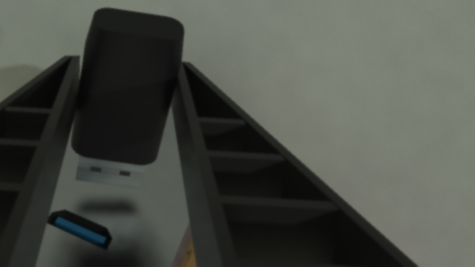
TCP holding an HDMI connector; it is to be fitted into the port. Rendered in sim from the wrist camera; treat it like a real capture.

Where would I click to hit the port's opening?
(80, 227)
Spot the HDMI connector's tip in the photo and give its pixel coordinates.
(108, 177)
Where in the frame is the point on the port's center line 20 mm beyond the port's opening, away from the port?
(82, 154)
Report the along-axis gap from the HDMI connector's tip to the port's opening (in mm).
4.6
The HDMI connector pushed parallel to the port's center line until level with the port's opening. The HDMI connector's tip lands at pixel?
(107, 192)
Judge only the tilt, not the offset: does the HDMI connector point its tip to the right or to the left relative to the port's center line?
Left
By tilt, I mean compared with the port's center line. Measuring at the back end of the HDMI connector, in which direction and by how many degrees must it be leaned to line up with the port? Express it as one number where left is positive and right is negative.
+5°
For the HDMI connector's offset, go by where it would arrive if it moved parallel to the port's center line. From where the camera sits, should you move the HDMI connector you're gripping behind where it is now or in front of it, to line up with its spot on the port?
In front
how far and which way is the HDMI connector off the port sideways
5.4 mm right
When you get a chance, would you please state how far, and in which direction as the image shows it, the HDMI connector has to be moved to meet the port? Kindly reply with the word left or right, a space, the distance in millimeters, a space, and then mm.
left 5.4 mm
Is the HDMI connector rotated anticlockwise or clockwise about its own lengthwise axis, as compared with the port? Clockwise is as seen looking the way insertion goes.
Anticlockwise
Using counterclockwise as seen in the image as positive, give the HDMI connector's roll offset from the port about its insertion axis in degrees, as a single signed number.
22
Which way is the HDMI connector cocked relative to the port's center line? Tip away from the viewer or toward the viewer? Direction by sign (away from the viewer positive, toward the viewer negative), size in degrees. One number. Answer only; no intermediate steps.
2
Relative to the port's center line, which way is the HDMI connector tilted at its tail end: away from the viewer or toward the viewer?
Toward
